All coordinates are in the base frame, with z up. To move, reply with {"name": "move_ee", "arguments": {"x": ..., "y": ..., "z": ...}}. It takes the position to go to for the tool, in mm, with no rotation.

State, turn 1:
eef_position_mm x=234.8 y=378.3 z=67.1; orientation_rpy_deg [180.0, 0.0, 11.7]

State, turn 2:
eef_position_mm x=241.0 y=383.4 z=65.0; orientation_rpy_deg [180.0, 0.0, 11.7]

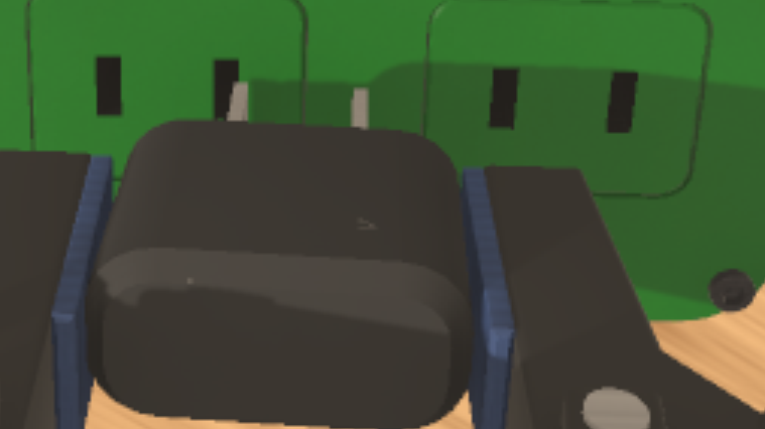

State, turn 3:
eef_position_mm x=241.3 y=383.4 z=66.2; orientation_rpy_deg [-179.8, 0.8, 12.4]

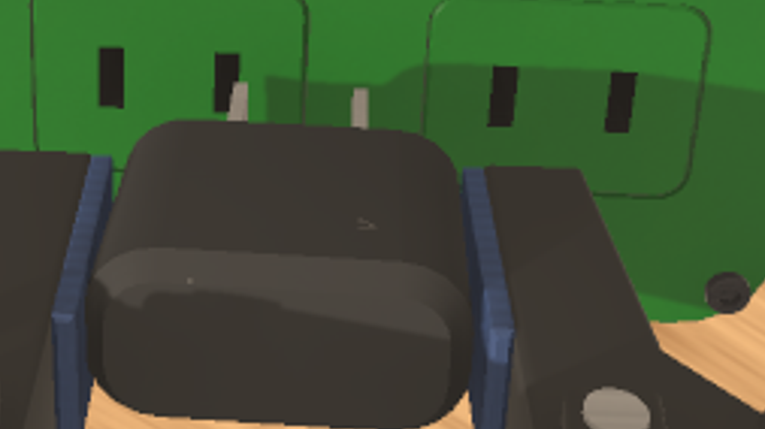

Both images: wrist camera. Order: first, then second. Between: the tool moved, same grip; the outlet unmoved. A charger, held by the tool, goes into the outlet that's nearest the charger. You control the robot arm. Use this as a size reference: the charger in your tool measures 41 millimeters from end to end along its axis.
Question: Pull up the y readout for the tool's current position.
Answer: 383.4 mm

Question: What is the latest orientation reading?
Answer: [-179.8, 0.8, 12.4]
